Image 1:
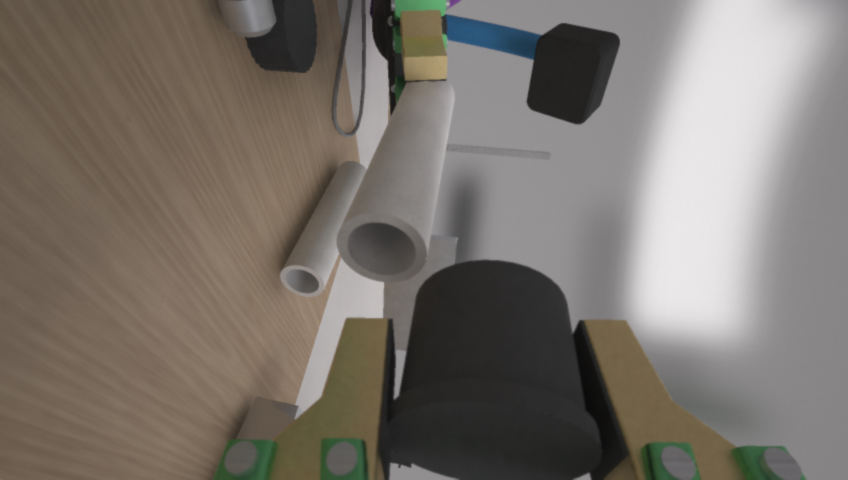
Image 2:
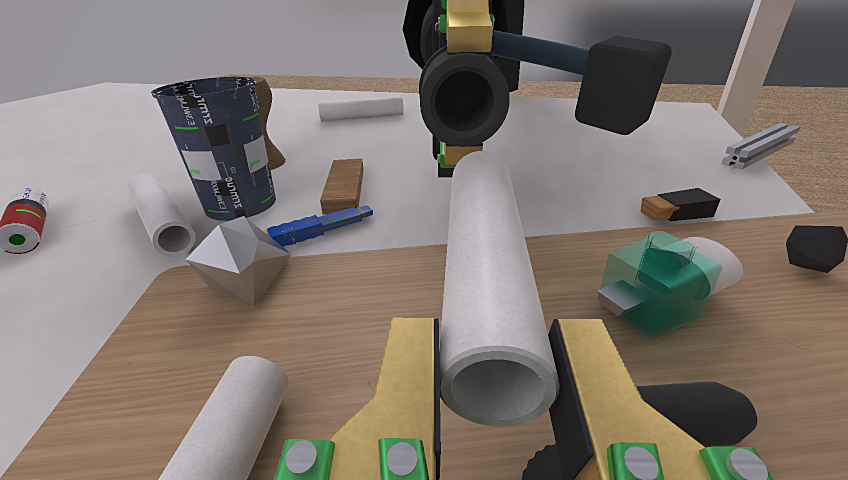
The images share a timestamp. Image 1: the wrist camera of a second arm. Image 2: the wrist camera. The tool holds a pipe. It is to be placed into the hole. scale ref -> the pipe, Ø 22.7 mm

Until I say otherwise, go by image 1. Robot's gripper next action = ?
Swing the pipe's back end 4° to the near side, pivoting on its tip. Move the pipe 28 mm right and 5 mm to the far side. Then slide it straight in.
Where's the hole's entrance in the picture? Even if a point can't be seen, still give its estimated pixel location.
[488, 311]
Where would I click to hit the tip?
[381, 250]
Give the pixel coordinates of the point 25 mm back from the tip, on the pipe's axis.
[398, 194]
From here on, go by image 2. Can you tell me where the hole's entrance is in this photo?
[464, 103]
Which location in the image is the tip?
[480, 177]
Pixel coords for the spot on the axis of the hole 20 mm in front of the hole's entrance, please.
[467, 116]
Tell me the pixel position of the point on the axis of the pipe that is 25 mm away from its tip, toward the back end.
[482, 205]
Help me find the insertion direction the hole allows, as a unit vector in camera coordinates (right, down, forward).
[0.04, -0.52, 0.85]
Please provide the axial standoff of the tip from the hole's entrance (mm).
10
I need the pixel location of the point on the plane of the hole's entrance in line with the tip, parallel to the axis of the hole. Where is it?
[478, 168]
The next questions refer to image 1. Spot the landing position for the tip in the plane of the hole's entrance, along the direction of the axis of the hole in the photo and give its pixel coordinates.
[372, 280]
